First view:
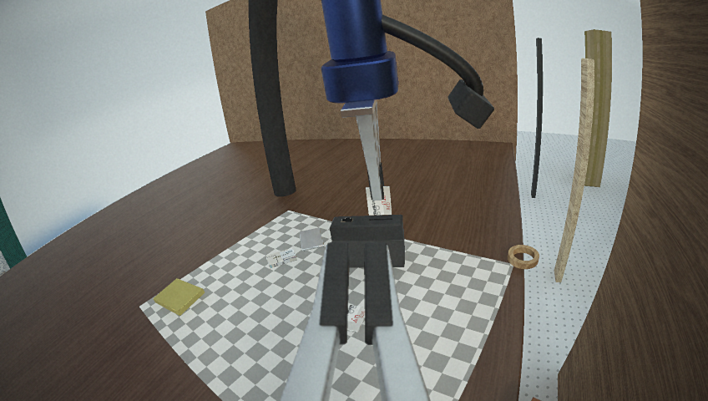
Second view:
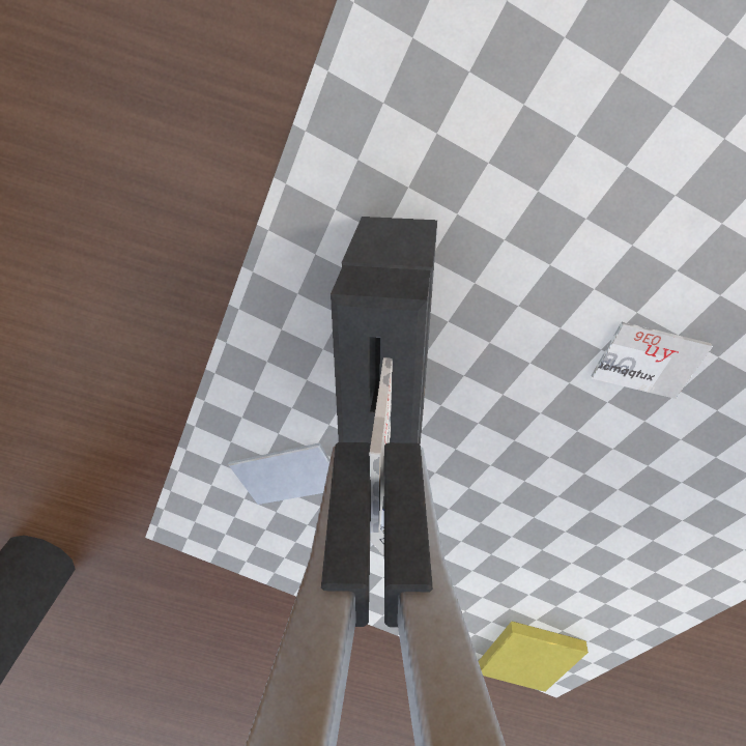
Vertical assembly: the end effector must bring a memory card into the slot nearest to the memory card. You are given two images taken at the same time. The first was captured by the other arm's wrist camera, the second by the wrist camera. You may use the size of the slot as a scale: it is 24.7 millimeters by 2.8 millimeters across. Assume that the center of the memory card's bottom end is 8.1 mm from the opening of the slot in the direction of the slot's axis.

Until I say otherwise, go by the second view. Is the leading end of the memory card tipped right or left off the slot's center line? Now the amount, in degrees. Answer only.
left, 2.1°
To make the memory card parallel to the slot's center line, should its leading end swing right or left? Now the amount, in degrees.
right, 2.1°
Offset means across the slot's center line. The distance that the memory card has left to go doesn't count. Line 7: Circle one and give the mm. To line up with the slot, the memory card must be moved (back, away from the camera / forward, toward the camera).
Back, away from the camera, 0.9 mm
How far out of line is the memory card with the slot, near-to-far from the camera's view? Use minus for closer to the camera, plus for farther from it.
-0.9 mm
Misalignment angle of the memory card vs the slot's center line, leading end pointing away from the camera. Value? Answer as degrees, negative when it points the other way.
+0.3
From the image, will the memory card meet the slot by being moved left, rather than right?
Yes
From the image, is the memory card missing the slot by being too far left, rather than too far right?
No
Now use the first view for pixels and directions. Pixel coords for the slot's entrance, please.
(381, 219)
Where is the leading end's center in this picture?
(380, 214)
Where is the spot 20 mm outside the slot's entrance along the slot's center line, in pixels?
(379, 202)
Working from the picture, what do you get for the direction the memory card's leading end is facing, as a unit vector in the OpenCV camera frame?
[0.13, 0.88, 0.46]
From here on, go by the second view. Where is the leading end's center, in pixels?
(387, 397)
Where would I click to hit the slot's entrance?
(374, 377)
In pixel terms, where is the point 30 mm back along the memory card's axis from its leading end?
(375, 488)
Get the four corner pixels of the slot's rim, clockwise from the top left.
(369, 337), (380, 338), (379, 413), (369, 412)
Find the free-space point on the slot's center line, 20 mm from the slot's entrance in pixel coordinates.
(363, 428)
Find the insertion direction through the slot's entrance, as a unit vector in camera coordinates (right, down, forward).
[0.14, -0.59, 0.80]
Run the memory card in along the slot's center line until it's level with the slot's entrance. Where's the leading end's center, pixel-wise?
(390, 377)
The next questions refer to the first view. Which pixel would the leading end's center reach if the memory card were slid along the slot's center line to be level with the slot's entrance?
(381, 221)
